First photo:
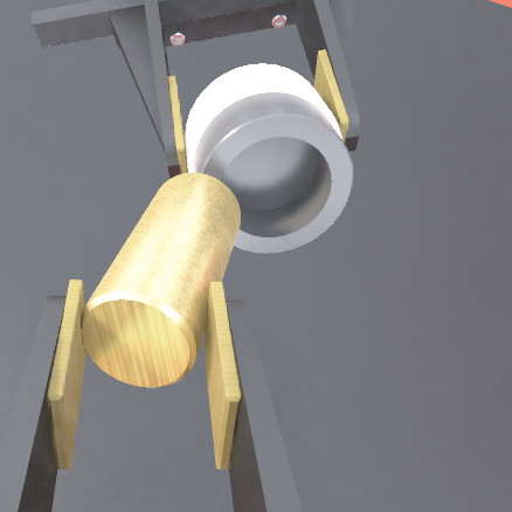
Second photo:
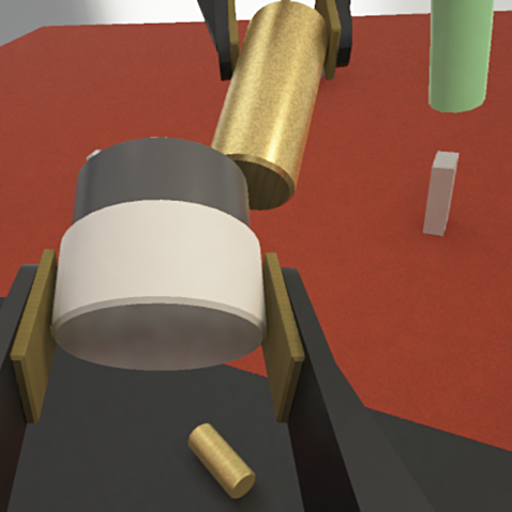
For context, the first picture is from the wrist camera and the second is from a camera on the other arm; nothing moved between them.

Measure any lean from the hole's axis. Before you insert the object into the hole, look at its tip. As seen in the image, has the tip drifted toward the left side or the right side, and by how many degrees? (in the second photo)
The left side, 16 degrees

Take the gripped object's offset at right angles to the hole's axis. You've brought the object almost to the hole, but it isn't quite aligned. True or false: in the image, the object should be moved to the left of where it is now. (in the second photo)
True

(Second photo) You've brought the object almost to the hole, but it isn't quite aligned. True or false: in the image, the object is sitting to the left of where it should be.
False

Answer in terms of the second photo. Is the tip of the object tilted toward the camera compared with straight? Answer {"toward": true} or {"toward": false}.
{"toward": false}

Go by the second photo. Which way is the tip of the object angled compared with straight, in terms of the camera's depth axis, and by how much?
Away from the camera, 2°

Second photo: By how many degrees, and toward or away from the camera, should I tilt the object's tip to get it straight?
2 degrees, toward the camera.

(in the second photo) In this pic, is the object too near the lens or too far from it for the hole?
Too far

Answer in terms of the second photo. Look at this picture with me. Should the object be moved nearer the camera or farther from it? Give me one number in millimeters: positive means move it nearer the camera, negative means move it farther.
+3 mm

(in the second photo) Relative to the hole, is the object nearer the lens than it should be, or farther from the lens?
Farther
